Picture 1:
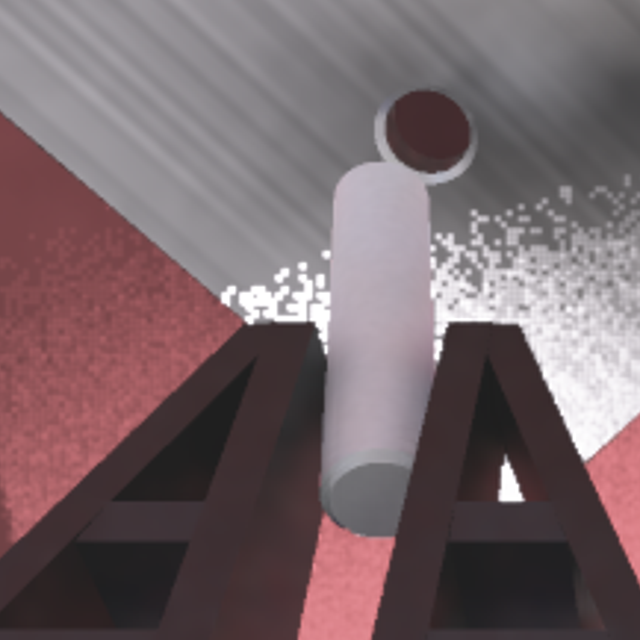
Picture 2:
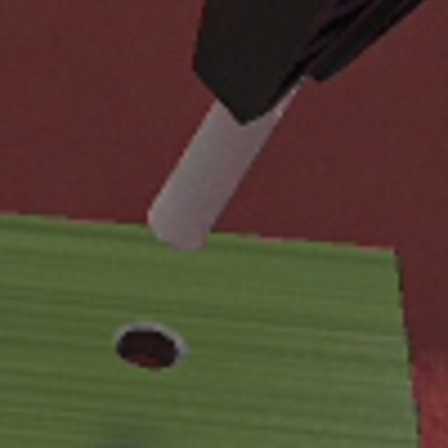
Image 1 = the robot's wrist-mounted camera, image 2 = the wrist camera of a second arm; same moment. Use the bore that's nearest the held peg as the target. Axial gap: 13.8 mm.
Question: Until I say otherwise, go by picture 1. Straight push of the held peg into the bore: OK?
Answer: No. Swing the held peg's back end 11 degrees to the left and 12 degrees toward the top of the picture, pivoting on its tip. Then guide it straight in.
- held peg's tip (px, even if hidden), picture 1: [381, 198]
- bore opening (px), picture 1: [426, 134]
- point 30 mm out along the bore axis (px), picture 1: [314, 298]
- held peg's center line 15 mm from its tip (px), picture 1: [381, 339]
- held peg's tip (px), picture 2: [172, 230]
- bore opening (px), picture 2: [148, 344]
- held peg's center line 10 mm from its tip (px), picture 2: [222, 150]
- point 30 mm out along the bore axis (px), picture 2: [204, 86]
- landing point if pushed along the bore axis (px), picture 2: [148, 344]
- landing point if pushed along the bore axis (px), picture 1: [425, 134]
